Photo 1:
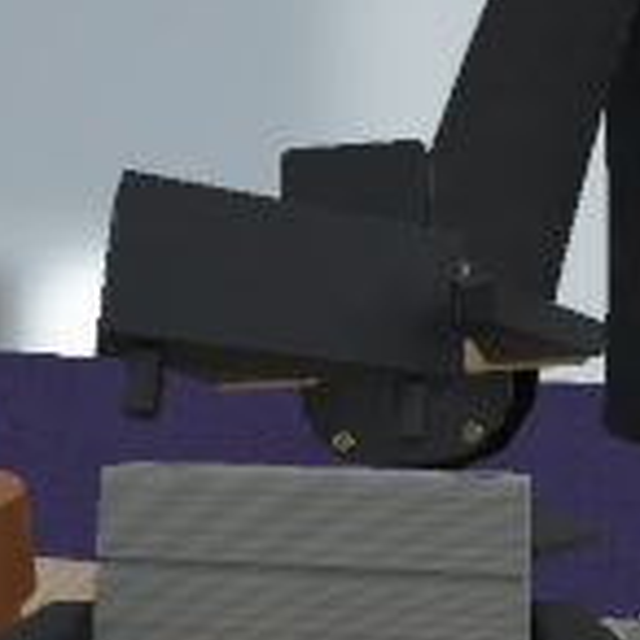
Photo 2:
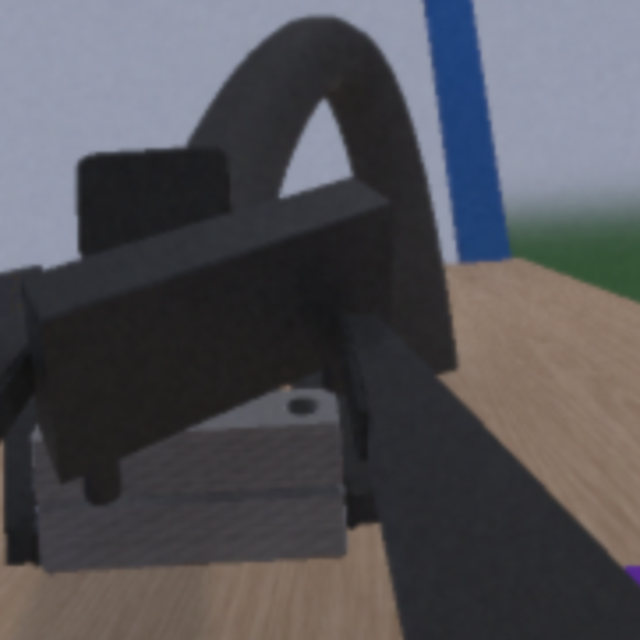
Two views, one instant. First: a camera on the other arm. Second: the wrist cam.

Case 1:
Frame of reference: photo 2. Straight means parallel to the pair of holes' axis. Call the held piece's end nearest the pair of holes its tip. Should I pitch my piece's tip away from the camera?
No.
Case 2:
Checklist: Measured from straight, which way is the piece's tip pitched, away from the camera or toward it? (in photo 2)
The tip is pitched 15° away from the camera.
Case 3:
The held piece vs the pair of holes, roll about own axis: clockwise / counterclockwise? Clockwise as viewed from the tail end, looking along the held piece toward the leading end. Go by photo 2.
Counterclockwise
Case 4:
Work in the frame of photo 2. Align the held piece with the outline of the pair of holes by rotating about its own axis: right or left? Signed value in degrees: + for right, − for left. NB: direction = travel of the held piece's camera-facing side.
-30
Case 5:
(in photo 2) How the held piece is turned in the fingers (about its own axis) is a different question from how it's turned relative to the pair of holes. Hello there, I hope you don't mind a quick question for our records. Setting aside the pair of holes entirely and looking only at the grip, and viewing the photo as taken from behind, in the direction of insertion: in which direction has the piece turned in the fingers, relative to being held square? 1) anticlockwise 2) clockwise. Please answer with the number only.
1
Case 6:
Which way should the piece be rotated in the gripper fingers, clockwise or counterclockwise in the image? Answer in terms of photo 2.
Clockwise
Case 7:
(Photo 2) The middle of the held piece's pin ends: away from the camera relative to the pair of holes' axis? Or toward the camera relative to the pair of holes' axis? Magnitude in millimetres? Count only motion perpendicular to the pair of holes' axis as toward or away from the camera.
Toward, 16.8 mm
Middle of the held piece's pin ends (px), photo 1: (283, 431)
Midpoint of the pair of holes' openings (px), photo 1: (318, 470)
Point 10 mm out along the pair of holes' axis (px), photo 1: (321, 391)
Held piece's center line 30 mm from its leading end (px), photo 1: (292, 243)
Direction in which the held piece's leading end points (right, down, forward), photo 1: [0.00, 0.92, -0.39]
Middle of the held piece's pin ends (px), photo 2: (229, 435)
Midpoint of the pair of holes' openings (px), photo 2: (187, 412)
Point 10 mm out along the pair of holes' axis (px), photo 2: (183, 356)
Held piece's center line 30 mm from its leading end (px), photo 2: (222, 265)
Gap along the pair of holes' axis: 4.2 mm
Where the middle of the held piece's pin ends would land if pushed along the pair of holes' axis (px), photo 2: (231, 462)
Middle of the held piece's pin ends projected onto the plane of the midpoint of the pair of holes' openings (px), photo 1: (282, 461)
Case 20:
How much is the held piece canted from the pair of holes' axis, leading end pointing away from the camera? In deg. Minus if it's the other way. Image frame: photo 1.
-15
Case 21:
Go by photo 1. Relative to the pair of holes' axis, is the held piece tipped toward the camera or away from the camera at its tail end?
Away
